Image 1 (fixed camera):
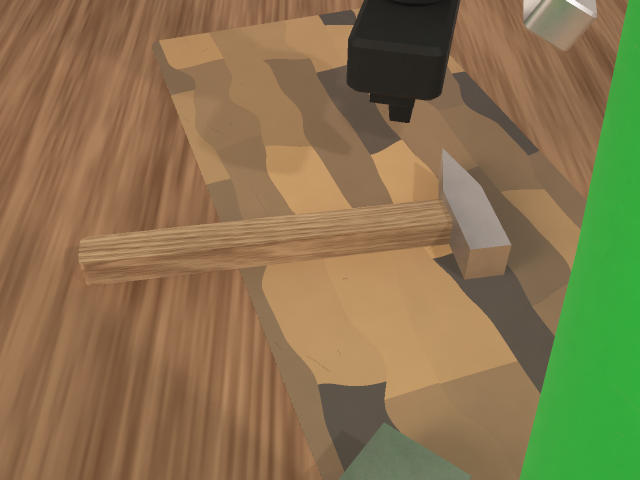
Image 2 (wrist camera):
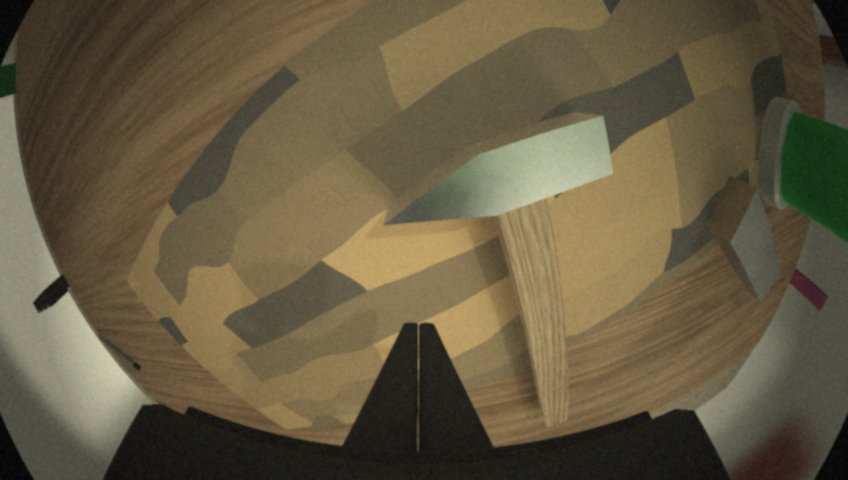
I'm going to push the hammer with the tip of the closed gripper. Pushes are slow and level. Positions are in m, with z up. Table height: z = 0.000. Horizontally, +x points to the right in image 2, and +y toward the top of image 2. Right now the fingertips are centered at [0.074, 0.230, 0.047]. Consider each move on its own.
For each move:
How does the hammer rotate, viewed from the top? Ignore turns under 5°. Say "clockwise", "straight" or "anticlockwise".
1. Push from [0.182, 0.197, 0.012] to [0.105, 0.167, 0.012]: clockwise
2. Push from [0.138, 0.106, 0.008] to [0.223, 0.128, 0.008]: anticlockwise
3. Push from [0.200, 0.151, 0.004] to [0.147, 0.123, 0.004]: clockwise
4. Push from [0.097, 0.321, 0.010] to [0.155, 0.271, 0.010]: clockwise
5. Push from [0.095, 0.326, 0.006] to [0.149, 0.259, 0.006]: clockwise
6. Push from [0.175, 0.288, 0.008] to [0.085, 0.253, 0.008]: anticlockwise
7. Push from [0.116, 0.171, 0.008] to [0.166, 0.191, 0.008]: anticlockwise
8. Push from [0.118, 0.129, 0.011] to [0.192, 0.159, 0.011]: anticlockwise
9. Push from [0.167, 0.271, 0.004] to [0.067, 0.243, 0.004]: clockwise
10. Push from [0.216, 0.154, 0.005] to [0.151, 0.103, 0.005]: clockwise
